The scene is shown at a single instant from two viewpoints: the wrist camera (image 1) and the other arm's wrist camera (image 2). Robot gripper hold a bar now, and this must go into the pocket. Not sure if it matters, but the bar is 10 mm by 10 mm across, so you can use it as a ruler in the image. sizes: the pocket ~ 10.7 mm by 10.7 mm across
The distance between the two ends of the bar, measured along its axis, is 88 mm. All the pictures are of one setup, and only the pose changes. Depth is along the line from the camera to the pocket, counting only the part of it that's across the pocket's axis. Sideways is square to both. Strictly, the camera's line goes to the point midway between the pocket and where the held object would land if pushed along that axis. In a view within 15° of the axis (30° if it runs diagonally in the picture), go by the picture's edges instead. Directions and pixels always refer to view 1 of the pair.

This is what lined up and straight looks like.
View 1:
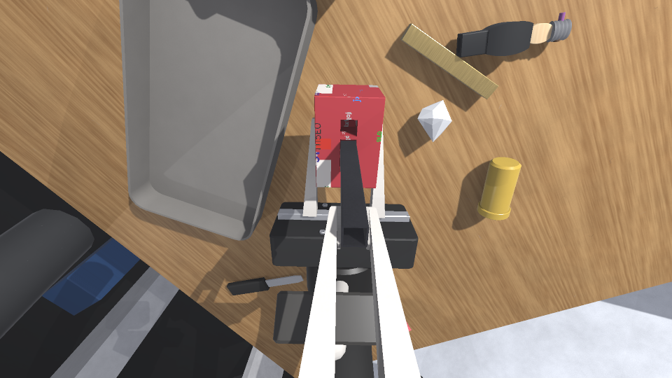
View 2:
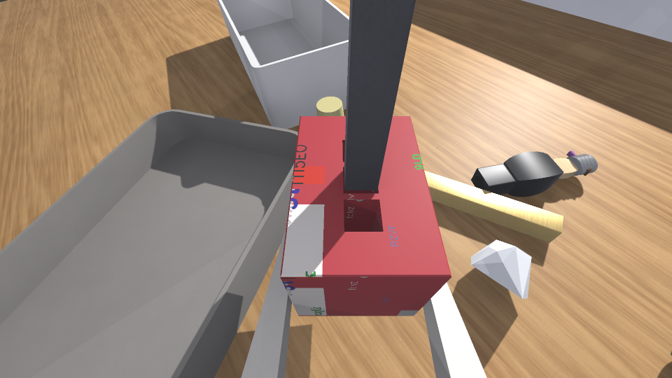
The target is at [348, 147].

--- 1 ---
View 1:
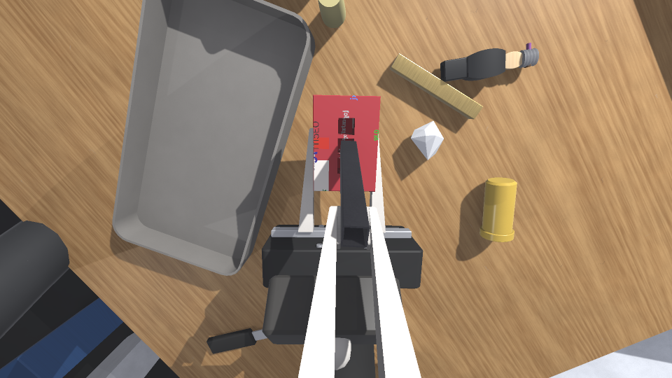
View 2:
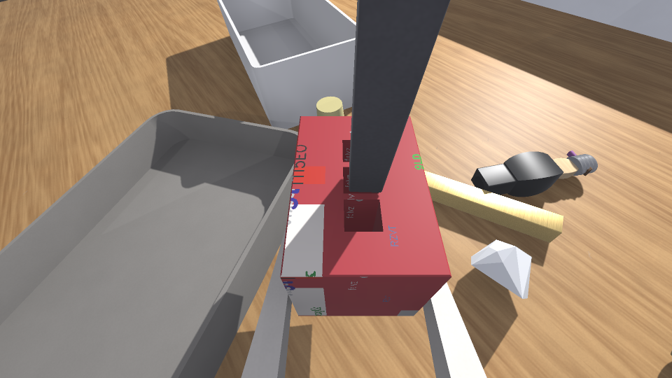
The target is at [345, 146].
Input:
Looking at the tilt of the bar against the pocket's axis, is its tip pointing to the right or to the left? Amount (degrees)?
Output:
Right, 1.6°

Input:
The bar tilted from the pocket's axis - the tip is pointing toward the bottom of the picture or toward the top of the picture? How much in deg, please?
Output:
Up, 14.7°

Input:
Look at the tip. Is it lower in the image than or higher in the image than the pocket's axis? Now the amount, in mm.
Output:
Lower, 0.7 mm

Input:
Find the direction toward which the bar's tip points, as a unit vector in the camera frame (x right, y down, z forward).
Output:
[0.01, -0.50, 0.86]

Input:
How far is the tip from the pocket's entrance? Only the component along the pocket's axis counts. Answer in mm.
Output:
2.2 mm

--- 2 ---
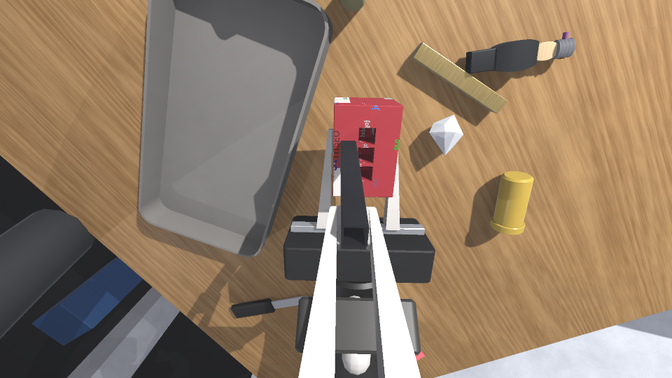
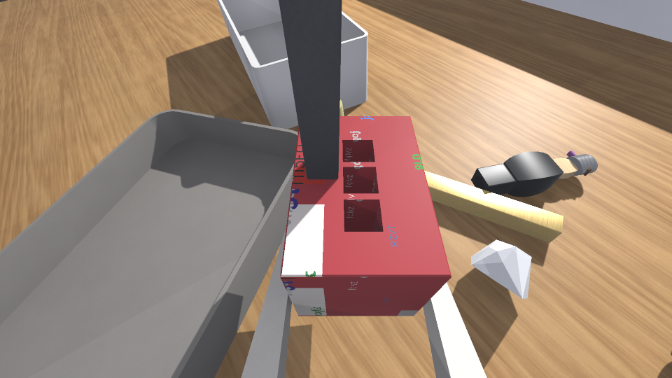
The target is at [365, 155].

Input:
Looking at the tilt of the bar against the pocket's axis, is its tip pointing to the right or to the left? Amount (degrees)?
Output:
Right, 1.1°

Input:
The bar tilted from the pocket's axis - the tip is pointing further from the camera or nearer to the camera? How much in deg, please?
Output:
Nearer, 5.4°

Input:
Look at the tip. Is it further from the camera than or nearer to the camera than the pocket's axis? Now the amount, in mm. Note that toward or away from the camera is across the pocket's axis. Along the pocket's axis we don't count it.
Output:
Nearer, 7.6 mm

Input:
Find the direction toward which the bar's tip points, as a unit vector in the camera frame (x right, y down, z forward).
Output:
[0.01, -0.50, 0.86]

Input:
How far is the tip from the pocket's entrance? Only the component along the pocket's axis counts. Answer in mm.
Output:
0.6 mm

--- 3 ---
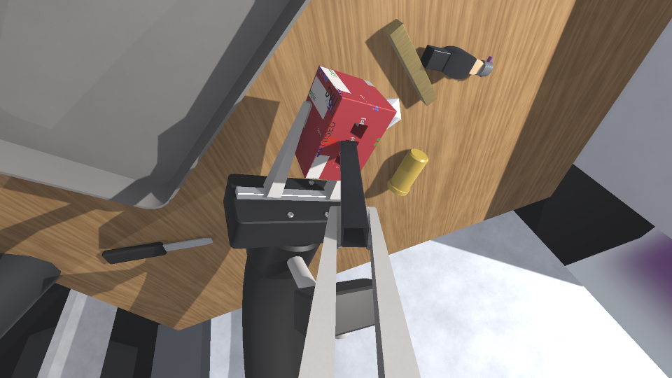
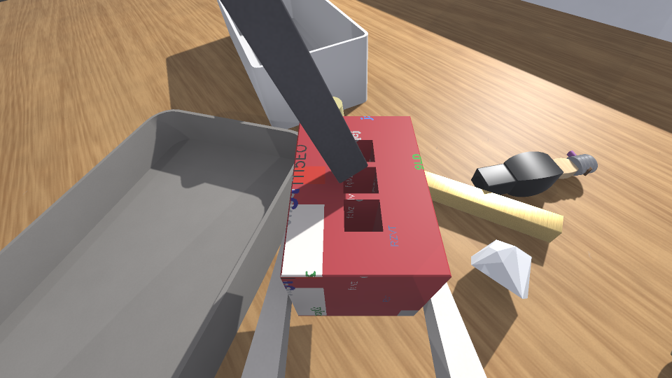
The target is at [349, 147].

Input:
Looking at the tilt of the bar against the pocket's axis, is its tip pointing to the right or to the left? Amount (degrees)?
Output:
Right, 9.6°

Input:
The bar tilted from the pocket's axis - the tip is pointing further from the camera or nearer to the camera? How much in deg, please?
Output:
Further, 26.0°

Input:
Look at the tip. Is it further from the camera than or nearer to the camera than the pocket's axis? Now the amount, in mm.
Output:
Nearer, 4.1 mm

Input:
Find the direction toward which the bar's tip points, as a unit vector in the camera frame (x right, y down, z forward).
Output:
[0.01, -0.50, 0.86]

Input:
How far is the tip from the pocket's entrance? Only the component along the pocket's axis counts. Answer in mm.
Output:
4.1 mm
